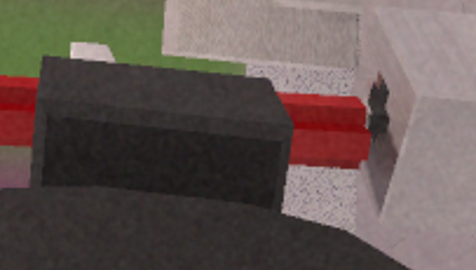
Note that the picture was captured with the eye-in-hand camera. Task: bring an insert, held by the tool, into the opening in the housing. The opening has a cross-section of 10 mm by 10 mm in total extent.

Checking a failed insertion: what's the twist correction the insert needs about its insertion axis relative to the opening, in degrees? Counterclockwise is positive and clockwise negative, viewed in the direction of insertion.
-14.4°
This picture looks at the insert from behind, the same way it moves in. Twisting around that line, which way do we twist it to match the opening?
Clockwise.
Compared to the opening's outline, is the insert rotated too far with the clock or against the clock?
against
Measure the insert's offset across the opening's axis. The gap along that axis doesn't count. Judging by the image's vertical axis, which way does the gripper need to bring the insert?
Up
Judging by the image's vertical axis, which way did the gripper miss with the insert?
Down
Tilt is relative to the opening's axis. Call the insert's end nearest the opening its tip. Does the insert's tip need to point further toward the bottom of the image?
Yes
